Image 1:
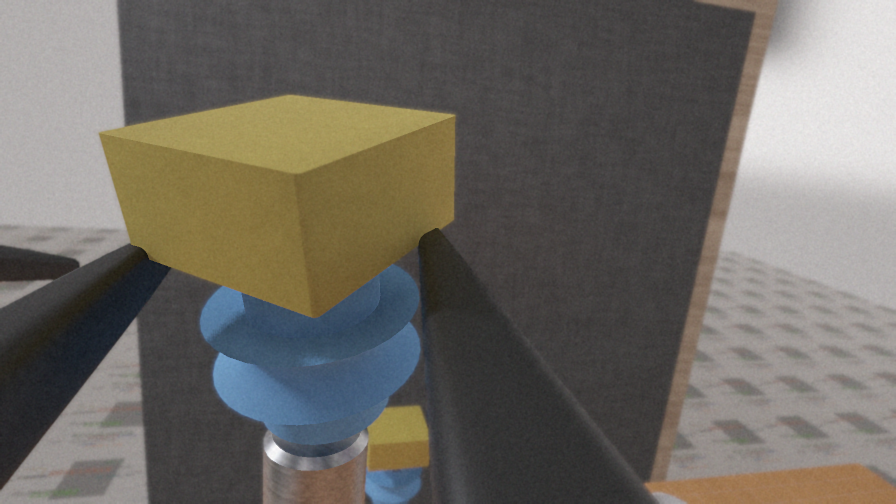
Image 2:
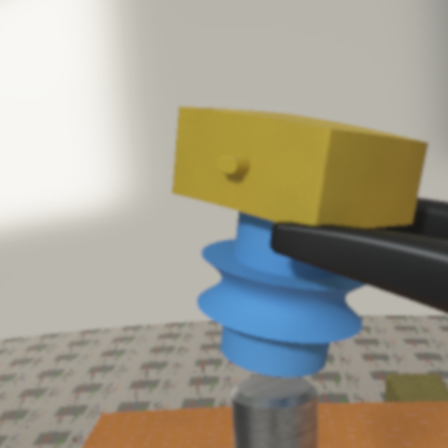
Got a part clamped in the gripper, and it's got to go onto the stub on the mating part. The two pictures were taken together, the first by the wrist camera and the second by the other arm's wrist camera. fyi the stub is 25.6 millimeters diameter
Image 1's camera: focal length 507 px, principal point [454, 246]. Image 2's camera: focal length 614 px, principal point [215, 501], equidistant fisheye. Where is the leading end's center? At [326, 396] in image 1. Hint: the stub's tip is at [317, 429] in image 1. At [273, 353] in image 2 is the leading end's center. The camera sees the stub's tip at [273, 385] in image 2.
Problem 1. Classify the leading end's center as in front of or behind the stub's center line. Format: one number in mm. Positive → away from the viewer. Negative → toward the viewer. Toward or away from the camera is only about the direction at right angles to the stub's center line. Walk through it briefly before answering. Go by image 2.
Image 2: leading end at [273, 353], stub at [273, 385]
Image 1: leading end at [326, 396], stub at [317, 429]
Let g be the gap along the axis, d the offset away from image 2's camera, and s the offset to the right in image 2
s ≈ 0.3 mm
In image 2 it looks 9.4 mm out along the axis: 0.94 g + 0.34 d = 9.4
In image 1 it looks 1.9 mm across the axis (right is positive): 1.0 d = 1.9
Solving: g = 9.3 mm, d = 1.9 mm
So: 1.9
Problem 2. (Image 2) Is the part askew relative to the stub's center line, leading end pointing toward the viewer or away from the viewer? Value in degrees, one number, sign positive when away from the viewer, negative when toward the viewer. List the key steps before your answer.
If it were straight, the part would be seen about 73° from end-on
It's seen about 66° from end-on
Its rear end leans 73 - 66 = 7° toward the viewer, so its leading end points away from the viewer
So: 7
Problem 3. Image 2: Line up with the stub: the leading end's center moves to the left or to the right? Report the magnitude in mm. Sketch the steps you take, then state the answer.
Leading end at [273, 353], stub at [273, 385]
Gap along the axis ≈ 9.3 mm
Pushed straight on, it lands at [274, 383]
Its miss has a component of 0.9 px to the right
Scale that way ≈ 3.41 px/mm
Offset = 0.9 / 3.41 = 0.3 mm
So: Left, 0.3 mm
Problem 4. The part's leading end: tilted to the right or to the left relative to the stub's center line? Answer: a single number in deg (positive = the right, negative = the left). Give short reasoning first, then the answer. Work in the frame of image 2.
Leading end at [273, 353]
50 mm back along its center line: [298, 183]
If it were straight, that would be at [264, 179]
The difference has a component of 33.6 px to the right
At about 3.82 px/mm, that's 33.6 / 3.82 = 8.8 mm
Its rear end leans asin(8.8 / 50) = 10° that way, so its leading end points to the left
So: -10
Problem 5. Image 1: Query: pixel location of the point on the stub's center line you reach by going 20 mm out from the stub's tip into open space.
[320, 356]
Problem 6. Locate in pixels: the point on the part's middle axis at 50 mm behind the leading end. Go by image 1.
[303, 207]
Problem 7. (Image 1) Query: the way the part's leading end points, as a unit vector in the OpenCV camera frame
[-0.01, 0.90, 0.44]
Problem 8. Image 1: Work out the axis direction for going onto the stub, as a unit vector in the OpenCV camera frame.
[-0.10, 0.96, 0.25]
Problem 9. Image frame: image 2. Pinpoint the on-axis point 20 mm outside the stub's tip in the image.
[271, 319]
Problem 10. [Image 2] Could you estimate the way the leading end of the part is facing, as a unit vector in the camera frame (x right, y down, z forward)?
[-0.09, 0.78, 0.62]
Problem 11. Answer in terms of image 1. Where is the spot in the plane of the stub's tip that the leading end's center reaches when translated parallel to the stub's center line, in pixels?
[325, 429]
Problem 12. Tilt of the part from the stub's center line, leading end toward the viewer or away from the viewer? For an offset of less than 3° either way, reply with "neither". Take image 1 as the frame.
Away
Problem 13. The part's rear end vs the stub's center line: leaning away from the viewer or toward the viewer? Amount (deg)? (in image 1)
Toward, 10°
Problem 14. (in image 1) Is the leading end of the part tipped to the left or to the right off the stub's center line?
Right
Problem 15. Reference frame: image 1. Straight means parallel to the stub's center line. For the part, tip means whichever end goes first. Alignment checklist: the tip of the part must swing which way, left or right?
left
